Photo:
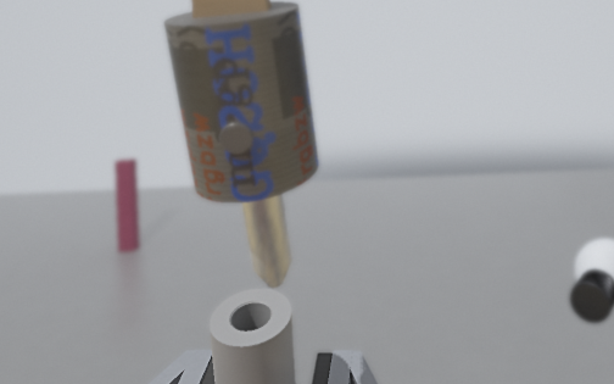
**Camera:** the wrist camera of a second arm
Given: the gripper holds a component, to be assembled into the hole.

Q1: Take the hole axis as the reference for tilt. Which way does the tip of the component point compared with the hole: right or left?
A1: Right
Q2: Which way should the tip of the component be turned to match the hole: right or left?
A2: Left
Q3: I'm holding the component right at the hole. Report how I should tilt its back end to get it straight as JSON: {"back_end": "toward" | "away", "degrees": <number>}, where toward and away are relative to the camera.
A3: {"back_end": "toward", "degrees": 3}
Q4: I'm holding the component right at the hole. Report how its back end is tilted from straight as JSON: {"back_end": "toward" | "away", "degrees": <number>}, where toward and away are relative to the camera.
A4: {"back_end": "away", "degrees": 3}
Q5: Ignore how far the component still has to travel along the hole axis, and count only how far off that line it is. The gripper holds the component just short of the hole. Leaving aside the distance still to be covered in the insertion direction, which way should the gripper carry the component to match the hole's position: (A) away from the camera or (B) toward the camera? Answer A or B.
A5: A
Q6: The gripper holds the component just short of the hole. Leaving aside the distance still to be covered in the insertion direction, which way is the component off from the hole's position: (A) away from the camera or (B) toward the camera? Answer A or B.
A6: B
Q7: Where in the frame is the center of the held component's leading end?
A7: (275, 282)
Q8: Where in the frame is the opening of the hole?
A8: (251, 315)
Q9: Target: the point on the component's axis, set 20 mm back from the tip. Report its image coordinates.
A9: (250, 124)
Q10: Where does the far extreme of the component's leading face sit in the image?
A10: (275, 277)
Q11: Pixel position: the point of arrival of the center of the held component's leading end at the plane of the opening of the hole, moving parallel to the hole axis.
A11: (278, 331)
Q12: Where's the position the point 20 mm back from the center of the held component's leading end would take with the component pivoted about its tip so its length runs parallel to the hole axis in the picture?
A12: (266, 125)
